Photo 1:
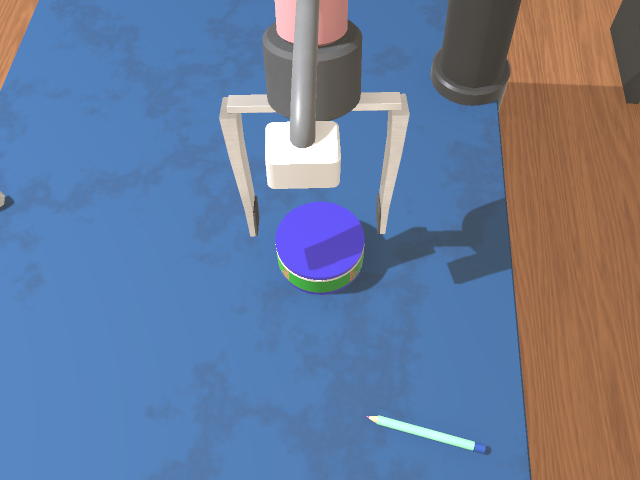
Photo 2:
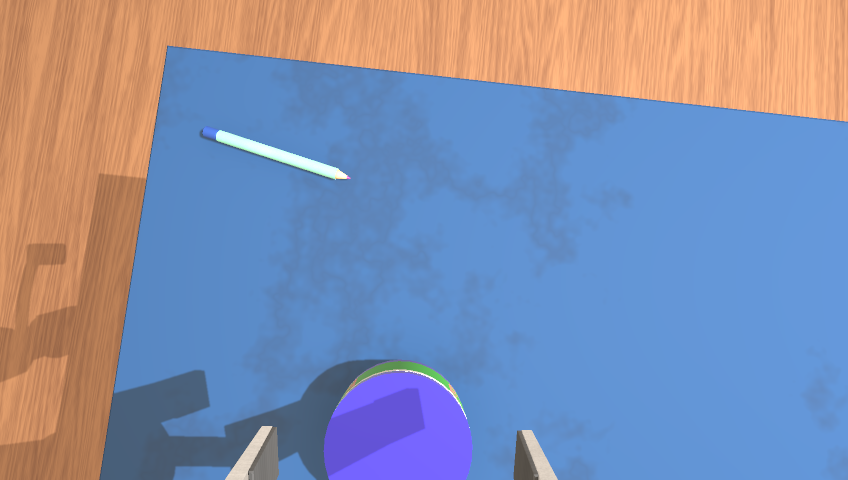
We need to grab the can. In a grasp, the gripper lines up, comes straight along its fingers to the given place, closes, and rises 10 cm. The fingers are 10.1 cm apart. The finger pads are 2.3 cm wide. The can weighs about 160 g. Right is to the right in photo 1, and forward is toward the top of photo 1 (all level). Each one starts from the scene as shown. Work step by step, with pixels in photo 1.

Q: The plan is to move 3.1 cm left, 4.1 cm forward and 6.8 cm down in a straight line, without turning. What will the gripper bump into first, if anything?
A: Path of the gripper's tip: (317, 225) to (286, 227)
Height above the table: 9.6 cm to 2.8 cm
After 7.3 cm, a finger hits the can at (349, 218).
Answer: The can

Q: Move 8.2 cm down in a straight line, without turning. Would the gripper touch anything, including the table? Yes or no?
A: Path of the gripper's tip: (317, 225) to (319, 271)
Height above the table: 9.6 cm to 1.3 cm
Nothing is in the way.
Answer: No

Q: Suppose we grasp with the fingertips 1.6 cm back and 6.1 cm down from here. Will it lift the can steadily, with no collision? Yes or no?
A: Open fingertips: (264, 277) and (373, 275)
Their height above the table: 3.5 cm
Way in: clear.
The fingers overlap it by 0.3 cm from their tips.
They meet a corner or a slope.
That's too steep for friction to hold.
Answer: No

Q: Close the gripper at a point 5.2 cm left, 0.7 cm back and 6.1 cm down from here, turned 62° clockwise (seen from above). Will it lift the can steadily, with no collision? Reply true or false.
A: Open fingertips: (239, 227) and (287, 310)
Their height above the table: 3.5 cm
Way in: clear.
Between the pads: nothing. They close 0.7 cm to the side of it.
Answer: false

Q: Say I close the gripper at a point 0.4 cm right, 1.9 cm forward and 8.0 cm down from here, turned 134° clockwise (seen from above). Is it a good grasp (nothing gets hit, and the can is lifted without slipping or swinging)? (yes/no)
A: Open fingertips: (286, 286) and (357, 221)
Their height above the table: 1.6 cm
Way in: clear.
The fingers overlap it by 2.3 cm from their tips.
Width at the pads: 8.4 cm
Once gripped, the pads press on it head-on.
Weight: about 160 g
Center of mass: (320, 247)
The pads can hold that.
Answer: yes

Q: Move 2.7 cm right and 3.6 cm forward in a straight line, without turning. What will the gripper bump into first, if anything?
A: Path of the gripper's tip: (317, 225) to (348, 191)
Height above the table: 9.6 cm to 9.6 cm
Nothing is in the way.
Answer: Nothing

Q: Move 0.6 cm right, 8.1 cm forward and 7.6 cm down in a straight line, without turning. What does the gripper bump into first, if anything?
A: Path of the gripper's tip: (317, 225) to (324, 198)
Height above the table: 9.6 cm to 2.0 cm
Nothing is in the way.
Answer: Nothing
